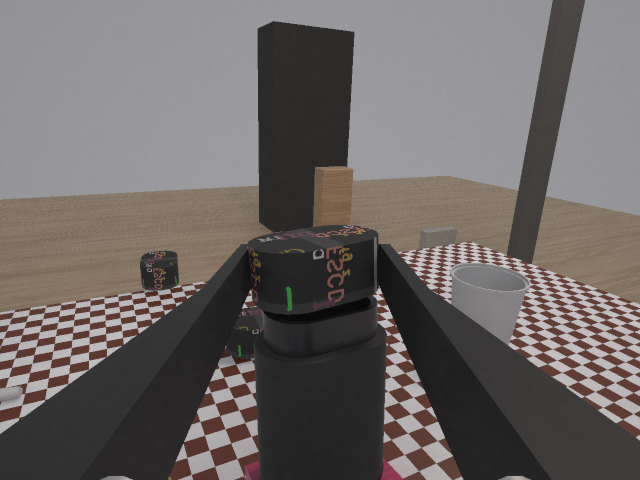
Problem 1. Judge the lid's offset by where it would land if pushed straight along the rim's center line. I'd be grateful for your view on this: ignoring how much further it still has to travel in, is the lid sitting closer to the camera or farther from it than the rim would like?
farther
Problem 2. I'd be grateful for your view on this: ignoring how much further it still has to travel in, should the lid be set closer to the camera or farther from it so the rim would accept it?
closer
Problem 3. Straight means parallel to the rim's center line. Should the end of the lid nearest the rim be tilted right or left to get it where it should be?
left
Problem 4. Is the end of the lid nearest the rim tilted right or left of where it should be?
right
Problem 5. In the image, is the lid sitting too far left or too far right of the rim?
Left
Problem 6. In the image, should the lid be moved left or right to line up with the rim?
Right
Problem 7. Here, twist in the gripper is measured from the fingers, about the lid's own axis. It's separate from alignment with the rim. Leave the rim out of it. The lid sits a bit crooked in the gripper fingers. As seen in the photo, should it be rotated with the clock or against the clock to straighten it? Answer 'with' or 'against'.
with
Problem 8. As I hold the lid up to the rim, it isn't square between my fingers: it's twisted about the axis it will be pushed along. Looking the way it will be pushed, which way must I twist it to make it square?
Clockwise
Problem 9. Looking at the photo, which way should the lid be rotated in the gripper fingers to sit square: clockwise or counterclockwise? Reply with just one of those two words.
clockwise
